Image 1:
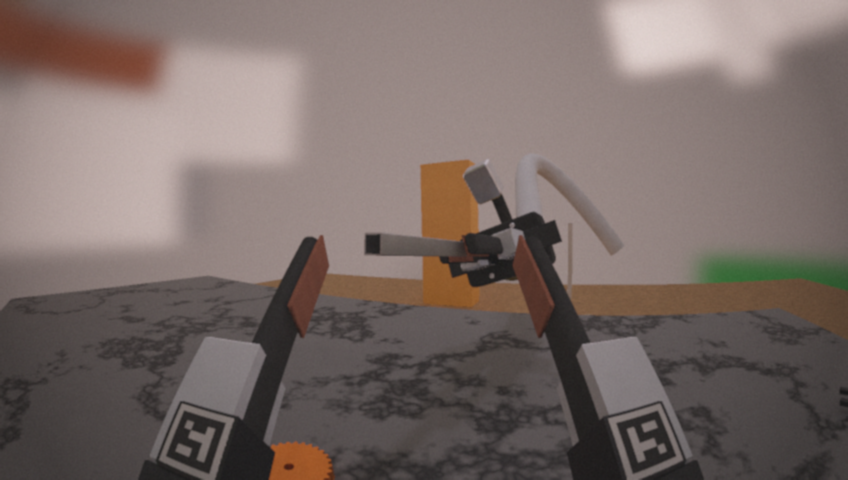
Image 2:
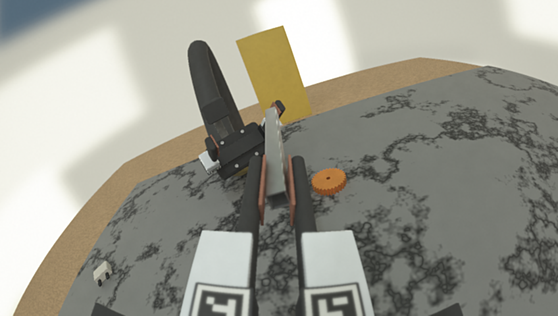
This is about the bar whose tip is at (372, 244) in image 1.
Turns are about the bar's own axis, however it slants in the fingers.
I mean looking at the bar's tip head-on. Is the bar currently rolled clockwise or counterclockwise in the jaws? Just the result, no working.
Clockwise
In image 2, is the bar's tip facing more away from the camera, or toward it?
Away
